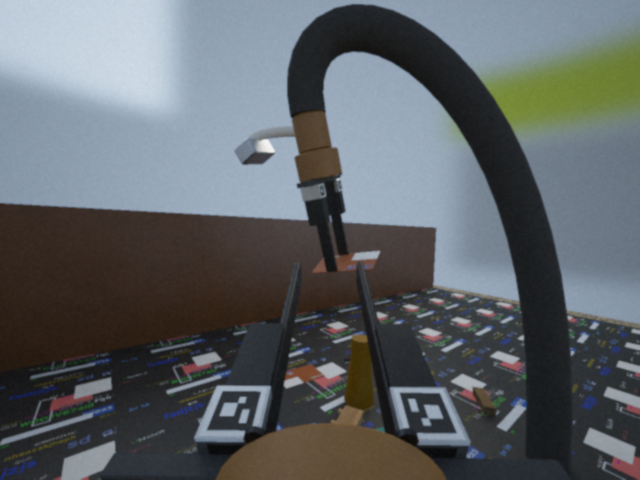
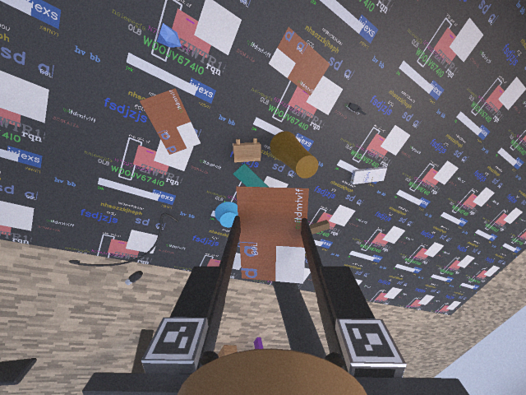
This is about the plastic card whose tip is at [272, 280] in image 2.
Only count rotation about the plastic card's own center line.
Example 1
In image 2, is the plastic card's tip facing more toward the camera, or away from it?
Away
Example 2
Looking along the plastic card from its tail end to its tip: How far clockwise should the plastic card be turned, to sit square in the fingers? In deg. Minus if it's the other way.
-6.5
